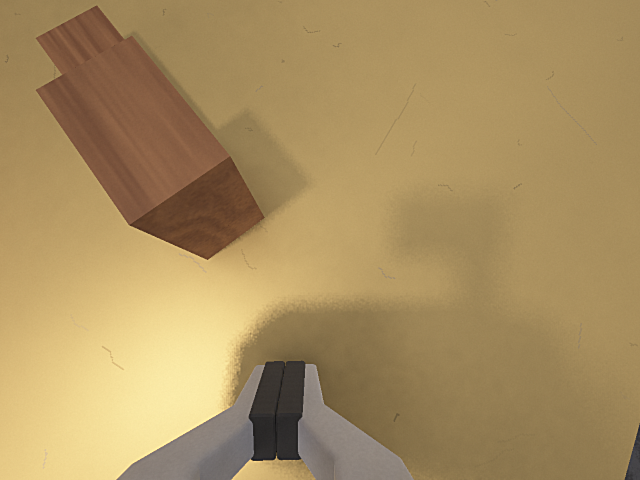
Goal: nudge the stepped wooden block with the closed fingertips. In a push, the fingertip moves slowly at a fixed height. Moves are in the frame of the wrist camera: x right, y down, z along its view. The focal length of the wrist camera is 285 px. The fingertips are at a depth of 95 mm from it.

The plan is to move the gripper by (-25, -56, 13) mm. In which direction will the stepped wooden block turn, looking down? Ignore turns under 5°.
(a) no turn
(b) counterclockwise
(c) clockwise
a

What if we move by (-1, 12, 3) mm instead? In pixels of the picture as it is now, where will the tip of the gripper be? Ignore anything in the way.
(282, 409)
